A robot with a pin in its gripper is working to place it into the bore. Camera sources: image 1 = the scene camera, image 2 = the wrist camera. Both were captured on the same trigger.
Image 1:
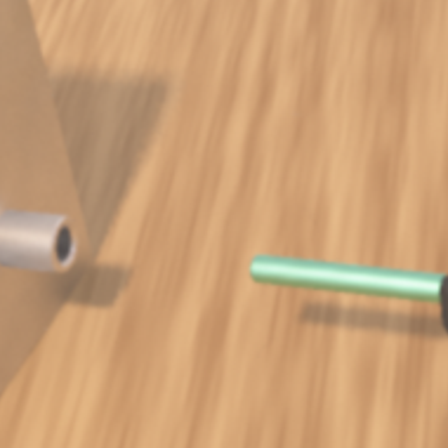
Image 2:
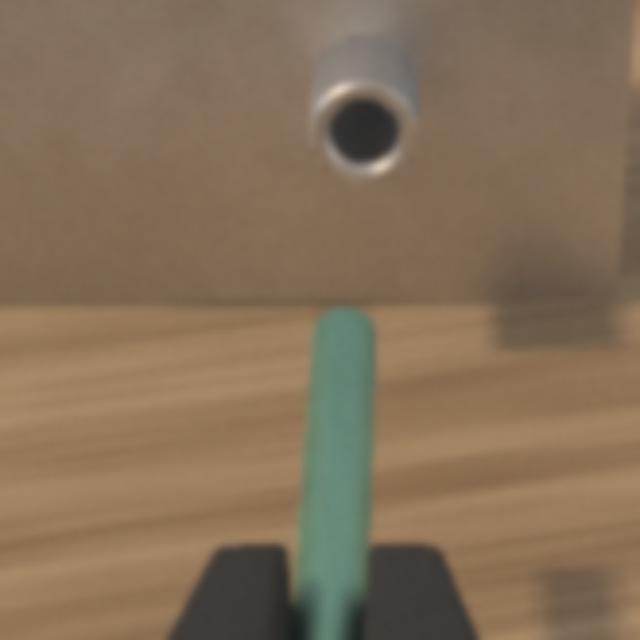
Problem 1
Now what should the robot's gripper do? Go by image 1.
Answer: Move the pin 0.7 mm farther from the camera. Then push it straight in.
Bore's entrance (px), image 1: (66, 244)
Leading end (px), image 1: (254, 268)
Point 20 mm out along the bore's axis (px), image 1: (160, 254)
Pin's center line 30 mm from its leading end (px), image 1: (406, 284)
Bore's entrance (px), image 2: (364, 135)
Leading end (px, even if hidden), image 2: (344, 332)
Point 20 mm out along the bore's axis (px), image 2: (360, 226)
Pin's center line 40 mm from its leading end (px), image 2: (329, 619)
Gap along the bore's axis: 39.7 mm
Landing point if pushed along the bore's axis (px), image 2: (355, 135)
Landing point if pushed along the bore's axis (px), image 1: (64, 247)
